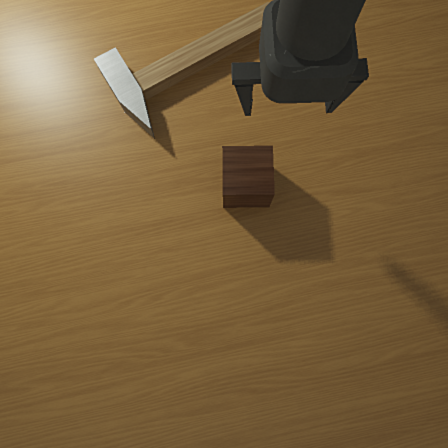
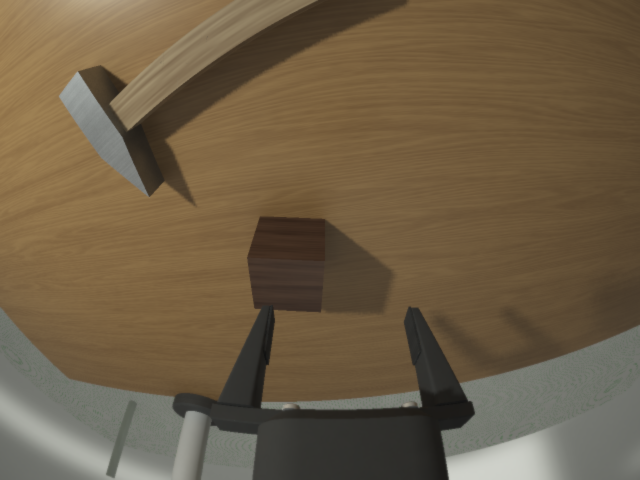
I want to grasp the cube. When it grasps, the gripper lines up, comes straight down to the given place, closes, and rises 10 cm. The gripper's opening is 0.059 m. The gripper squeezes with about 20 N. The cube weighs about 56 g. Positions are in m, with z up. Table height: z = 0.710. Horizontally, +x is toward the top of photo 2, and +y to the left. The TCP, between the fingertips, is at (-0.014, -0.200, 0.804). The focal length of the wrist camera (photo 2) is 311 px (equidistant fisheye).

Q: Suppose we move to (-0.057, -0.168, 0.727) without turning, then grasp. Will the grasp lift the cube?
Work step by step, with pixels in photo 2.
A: Open fingertips: (249, 269) and (331, 271)
Their height above the table: 0.017 m
Way in: clear.
The fingers overlap it by 0.028 m from their tips.
Width at the pads: 0.045 m
Once gripped, the pads press on it head-on.
Weight: about 56 g
Center of mass: (289, 263), 0.012 m horizontally from the middle of where it's gripped
The pads can hold that.
Answer: Yes

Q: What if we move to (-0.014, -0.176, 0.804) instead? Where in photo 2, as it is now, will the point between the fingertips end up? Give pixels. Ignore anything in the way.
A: (286, 313)

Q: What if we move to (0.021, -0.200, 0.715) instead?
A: (336, 161)

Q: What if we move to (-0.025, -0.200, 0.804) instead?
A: (339, 329)

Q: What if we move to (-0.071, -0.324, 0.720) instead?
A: (481, 276)
